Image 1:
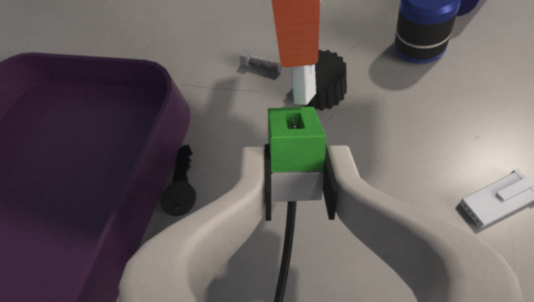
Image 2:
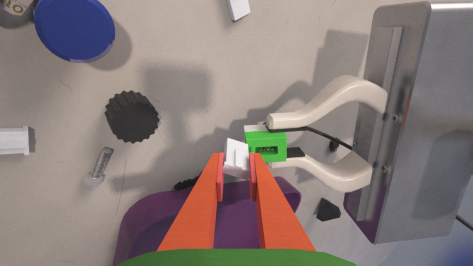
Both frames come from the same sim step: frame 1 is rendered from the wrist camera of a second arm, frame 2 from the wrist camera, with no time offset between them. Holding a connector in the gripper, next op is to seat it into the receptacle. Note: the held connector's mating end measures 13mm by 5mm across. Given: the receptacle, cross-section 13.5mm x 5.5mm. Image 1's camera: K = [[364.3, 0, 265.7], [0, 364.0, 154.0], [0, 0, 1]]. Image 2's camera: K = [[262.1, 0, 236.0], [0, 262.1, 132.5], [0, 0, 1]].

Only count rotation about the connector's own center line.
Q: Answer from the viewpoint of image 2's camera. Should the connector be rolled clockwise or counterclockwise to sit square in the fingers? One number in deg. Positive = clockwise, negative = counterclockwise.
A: -20.6
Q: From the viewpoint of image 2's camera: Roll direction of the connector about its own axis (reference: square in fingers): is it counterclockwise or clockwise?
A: clockwise
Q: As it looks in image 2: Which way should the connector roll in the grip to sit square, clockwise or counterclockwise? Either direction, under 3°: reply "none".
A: counterclockwise
